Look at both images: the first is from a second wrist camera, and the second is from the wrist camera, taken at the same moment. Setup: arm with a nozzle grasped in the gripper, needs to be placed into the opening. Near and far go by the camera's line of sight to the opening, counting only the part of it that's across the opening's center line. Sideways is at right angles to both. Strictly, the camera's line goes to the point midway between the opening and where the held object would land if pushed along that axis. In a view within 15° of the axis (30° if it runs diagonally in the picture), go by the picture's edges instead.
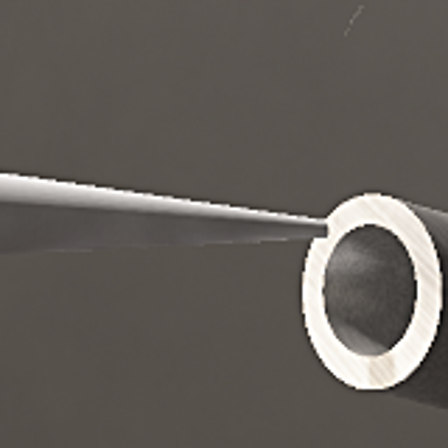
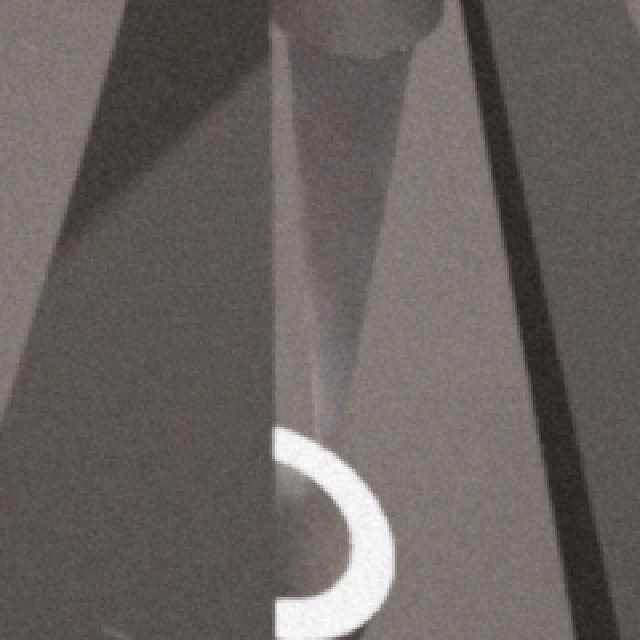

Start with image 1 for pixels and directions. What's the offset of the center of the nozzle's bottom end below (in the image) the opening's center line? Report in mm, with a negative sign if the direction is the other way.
-5

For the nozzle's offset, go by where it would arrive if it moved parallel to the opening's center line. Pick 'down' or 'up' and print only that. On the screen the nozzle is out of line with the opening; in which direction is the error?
up

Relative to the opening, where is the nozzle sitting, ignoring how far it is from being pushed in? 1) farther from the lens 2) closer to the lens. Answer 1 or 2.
1

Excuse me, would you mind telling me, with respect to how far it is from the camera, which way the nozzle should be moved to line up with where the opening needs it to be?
Nearer the camera

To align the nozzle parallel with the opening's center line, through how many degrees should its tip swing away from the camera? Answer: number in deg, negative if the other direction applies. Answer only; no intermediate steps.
12

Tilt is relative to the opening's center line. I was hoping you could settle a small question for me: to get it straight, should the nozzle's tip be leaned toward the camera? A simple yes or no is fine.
No
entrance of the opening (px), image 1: (367, 289)
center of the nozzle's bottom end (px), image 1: (324, 229)
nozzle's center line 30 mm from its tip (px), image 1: (41, 215)
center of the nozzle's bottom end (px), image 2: (328, 443)
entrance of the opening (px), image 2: (271, 525)
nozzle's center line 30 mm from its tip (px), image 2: (347, 126)
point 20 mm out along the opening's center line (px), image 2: (361, 337)
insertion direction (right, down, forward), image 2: [-0.31, 0.83, 0.46]
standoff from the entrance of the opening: 6 mm
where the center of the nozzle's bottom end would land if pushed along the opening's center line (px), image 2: (305, 491)
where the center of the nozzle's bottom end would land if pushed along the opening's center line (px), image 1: (368, 241)

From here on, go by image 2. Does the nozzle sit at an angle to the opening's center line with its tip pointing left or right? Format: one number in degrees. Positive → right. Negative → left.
16
